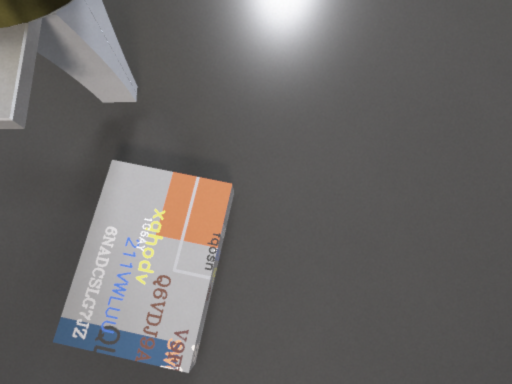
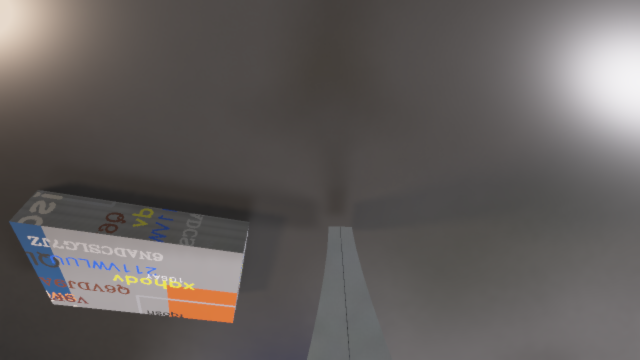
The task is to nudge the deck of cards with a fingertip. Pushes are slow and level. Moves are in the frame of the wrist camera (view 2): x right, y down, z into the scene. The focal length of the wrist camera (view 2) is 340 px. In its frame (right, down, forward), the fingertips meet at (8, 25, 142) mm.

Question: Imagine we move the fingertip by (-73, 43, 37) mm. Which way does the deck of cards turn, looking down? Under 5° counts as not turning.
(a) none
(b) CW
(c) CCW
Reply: b
